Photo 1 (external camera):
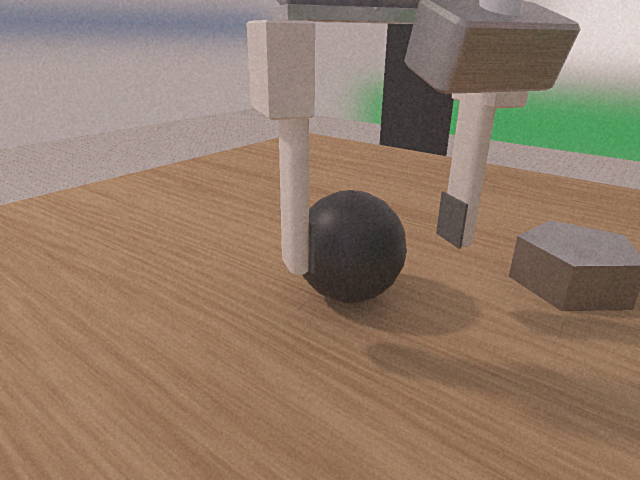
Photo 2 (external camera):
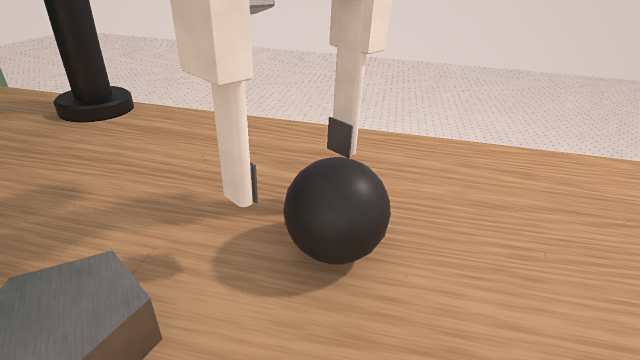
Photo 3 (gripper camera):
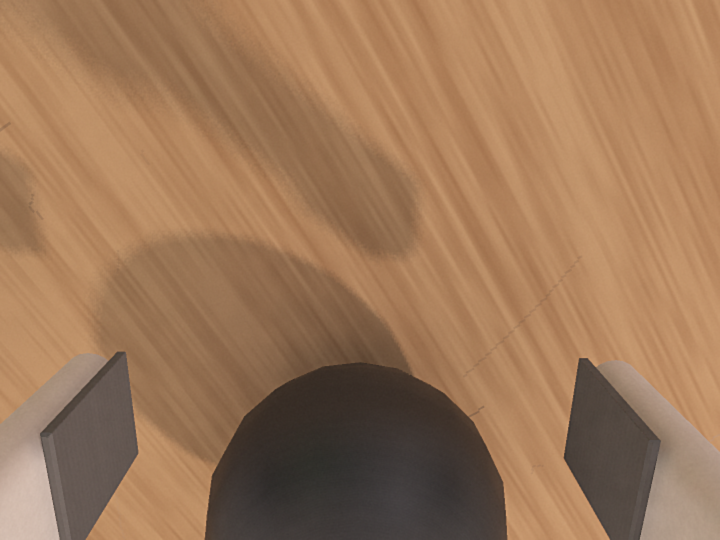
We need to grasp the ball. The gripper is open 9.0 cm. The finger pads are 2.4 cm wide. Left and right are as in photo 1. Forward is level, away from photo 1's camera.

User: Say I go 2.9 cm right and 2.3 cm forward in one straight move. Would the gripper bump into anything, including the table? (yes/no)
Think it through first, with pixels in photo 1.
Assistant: Path of the gripper's tip: (380, 251) to (422, 236)
Height above the table: 5.1 cm to 5.1 cm
After 1.9 cm, a finger hits the ball at (326, 245).
Answer: yes
